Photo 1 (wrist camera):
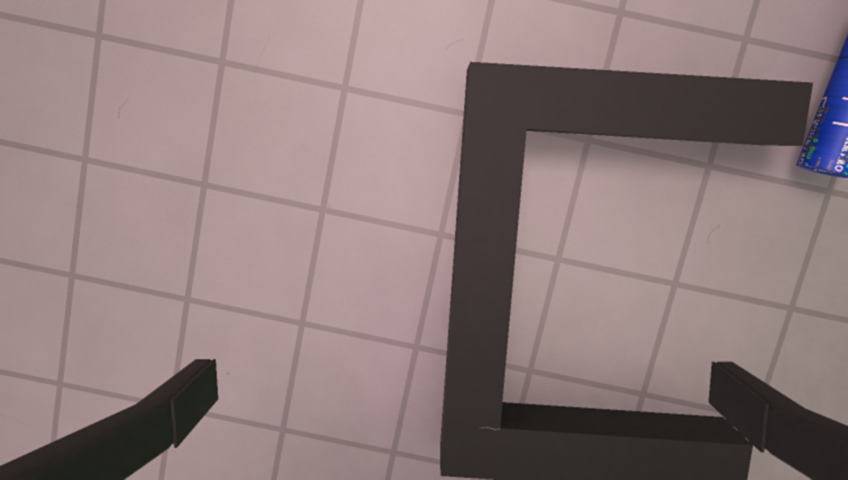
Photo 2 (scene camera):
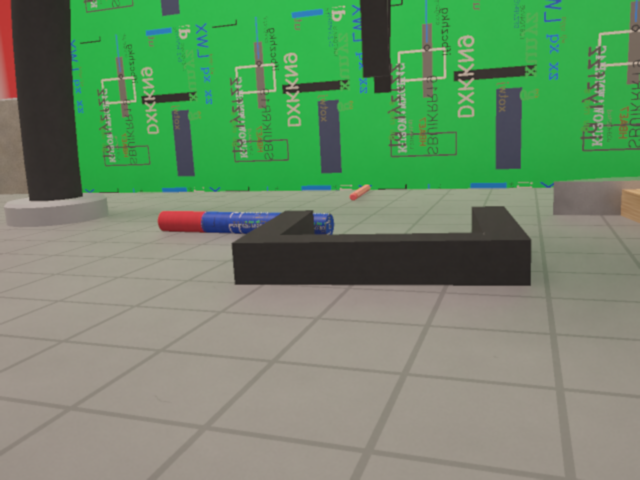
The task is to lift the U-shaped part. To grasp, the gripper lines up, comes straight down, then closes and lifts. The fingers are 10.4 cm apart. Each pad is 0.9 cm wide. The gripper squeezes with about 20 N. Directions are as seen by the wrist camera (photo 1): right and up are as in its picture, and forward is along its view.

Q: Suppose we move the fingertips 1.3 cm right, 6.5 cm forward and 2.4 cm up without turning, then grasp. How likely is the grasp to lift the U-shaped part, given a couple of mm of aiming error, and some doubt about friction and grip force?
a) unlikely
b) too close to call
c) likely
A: b
